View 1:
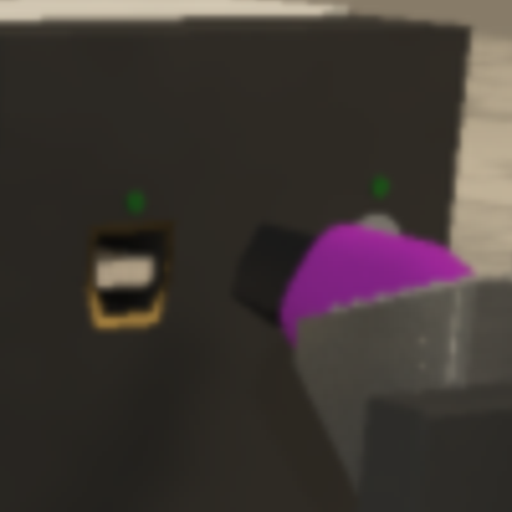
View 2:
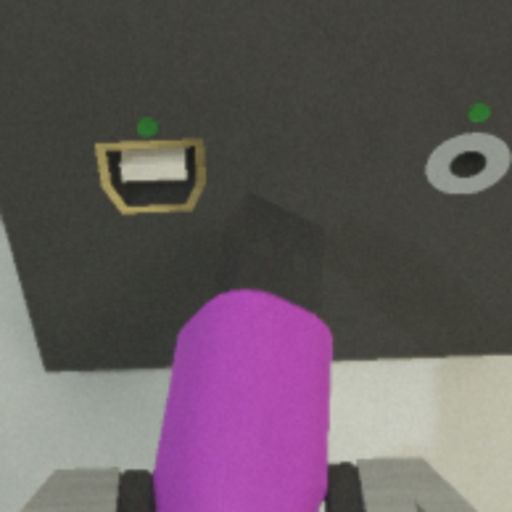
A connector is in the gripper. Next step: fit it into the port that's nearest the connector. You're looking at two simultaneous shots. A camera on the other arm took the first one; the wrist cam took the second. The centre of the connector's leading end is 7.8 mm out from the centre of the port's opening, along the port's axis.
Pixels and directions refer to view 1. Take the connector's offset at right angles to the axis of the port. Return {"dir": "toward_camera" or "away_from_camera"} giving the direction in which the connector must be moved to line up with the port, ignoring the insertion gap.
{"dir": "toward_camera"}
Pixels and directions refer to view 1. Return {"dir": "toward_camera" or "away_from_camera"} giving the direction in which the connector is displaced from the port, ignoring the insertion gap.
{"dir": "away_from_camera"}
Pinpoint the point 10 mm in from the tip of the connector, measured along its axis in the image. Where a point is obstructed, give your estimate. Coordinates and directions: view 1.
(326, 293)
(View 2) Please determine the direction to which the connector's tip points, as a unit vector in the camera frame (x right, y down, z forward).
[0.13, -0.68, 0.72]
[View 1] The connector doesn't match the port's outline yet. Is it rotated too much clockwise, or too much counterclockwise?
It's rotated too much clockwise.
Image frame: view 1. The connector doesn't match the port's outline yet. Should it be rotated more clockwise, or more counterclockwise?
It should be rotated more counterclockwise.
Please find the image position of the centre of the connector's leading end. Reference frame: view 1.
(268, 276)
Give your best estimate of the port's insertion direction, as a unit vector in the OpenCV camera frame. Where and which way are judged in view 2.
[-0.01, -0.67, 0.74]
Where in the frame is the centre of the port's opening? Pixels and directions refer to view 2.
(153, 177)
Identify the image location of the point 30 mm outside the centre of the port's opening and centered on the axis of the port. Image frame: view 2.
(142, 454)
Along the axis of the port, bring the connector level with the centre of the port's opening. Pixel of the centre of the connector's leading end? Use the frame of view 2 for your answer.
(261, 171)
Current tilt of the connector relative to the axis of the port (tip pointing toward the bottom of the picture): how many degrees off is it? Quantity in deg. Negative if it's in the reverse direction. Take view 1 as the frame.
-2
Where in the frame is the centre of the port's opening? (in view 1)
(129, 274)
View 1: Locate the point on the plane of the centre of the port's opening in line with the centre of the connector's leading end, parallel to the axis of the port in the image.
(216, 265)
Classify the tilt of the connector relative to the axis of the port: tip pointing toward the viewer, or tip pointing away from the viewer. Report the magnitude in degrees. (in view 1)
away, 8 degrees
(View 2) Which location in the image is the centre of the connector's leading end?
(266, 229)
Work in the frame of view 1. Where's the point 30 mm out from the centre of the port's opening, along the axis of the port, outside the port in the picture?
(340, 321)
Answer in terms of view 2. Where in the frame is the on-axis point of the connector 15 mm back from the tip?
(251, 366)
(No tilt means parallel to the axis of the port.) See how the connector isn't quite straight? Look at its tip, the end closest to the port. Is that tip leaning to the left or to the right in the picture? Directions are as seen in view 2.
Right
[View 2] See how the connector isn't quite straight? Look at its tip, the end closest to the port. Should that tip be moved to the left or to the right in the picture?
Left
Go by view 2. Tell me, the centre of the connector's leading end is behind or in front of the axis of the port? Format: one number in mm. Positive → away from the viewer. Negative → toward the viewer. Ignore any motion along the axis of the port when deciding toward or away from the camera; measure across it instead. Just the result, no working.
-0.5
